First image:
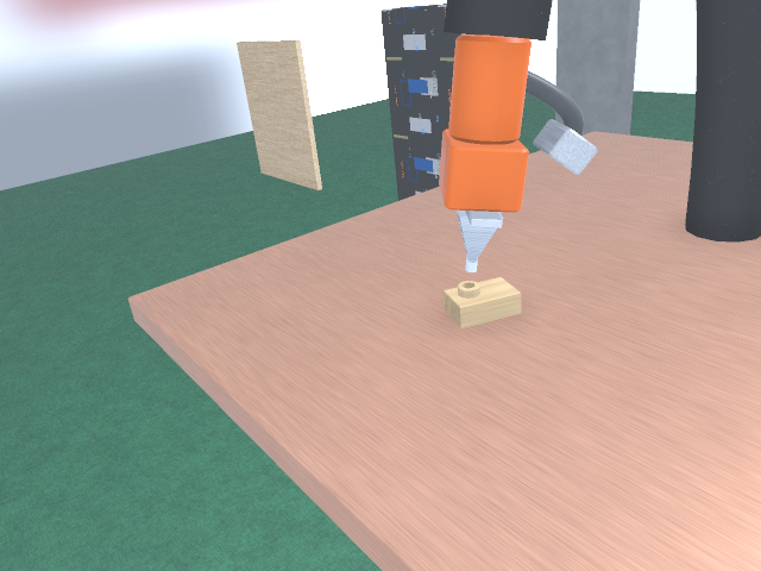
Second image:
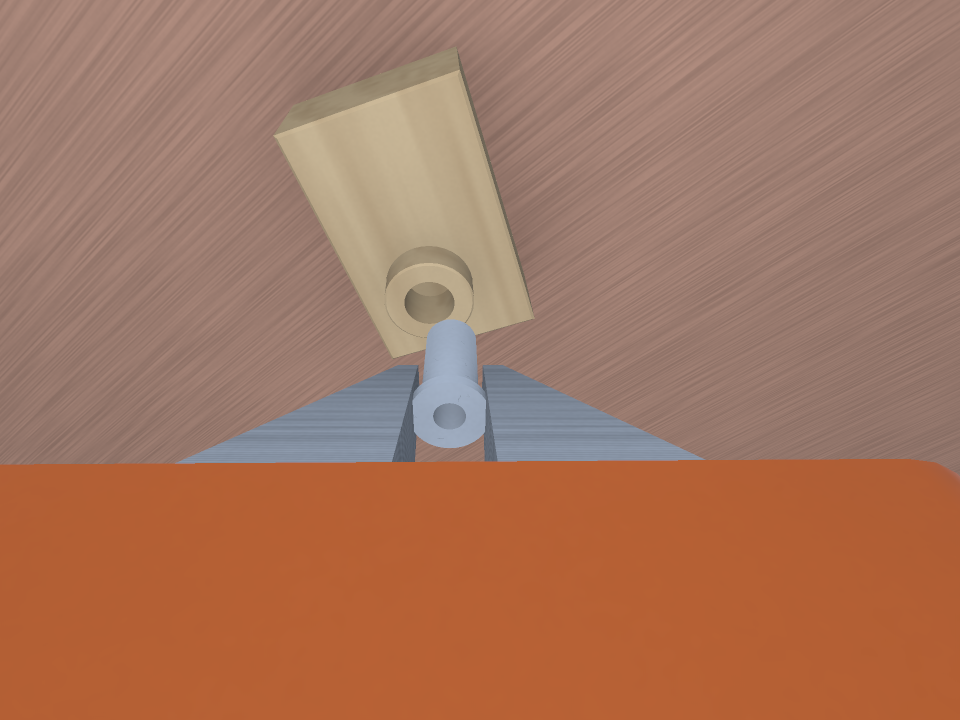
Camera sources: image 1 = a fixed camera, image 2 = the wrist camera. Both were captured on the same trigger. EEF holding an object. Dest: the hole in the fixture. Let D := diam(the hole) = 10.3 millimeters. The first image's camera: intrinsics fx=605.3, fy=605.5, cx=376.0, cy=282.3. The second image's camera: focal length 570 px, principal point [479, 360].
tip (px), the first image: [471, 270]
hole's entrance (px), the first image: [468, 285]
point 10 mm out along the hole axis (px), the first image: [468, 274]
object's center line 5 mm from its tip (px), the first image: [471, 264]
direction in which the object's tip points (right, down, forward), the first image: [-0.03, 0.91, 0.40]
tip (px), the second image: [451, 341]
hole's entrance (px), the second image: [429, 303]
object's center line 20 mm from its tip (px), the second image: [449, 405]
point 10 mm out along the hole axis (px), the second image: [429, 332]
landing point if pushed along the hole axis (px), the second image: [449, 294]
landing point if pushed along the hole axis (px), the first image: [471, 287]

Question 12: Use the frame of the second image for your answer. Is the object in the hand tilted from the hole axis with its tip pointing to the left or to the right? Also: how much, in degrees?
right, 2 degrees

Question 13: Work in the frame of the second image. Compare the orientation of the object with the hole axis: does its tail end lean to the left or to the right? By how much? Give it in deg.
left, 2 degrees

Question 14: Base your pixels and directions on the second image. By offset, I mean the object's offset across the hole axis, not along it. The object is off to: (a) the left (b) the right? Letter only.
b

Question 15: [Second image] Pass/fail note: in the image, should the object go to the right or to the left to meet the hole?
To the left

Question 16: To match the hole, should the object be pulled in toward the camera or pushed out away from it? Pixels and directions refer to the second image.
Pushed out

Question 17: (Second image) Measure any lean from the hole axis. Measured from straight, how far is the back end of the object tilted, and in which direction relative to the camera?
8°, toward the camera

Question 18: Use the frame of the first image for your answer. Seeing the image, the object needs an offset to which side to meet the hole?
The left

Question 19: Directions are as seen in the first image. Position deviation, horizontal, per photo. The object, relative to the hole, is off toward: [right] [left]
Right

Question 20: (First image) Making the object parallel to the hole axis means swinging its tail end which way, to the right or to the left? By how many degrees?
left, 8 degrees

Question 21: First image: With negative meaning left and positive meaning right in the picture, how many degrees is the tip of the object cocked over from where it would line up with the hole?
-8°
